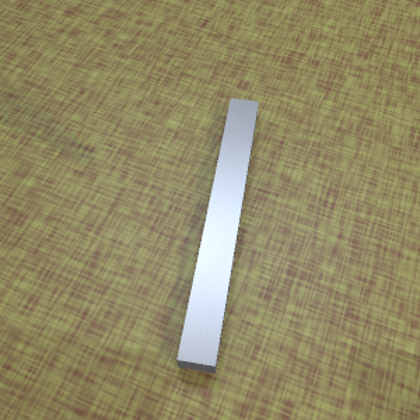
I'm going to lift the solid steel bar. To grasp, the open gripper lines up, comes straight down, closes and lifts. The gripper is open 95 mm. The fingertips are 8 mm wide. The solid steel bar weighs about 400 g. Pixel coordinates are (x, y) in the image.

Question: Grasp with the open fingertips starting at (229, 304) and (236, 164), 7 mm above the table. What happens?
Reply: A finger hits the solid steel bar on the way in.
